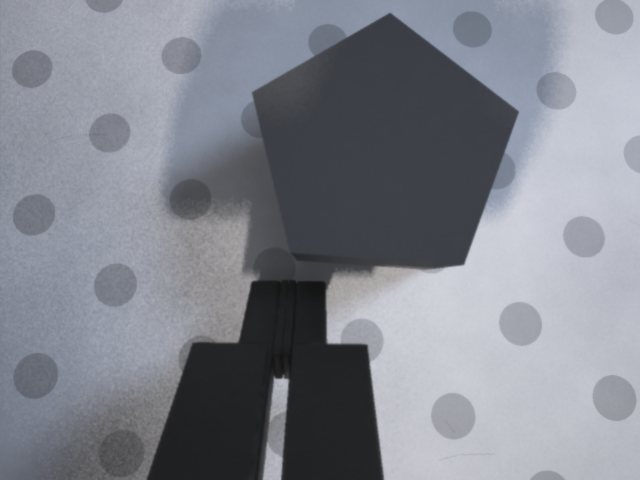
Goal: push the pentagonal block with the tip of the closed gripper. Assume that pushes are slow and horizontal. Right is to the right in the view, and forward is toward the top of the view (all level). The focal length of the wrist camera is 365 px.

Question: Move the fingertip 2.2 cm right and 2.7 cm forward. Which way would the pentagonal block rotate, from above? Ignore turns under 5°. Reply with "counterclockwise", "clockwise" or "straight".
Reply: straight

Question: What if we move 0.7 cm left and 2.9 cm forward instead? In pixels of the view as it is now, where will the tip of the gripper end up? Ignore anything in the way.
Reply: (270, 213)

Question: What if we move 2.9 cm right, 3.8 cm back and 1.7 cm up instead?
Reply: (379, 417)

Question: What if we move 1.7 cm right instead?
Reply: (335, 291)

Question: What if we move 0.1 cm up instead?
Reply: (289, 291)
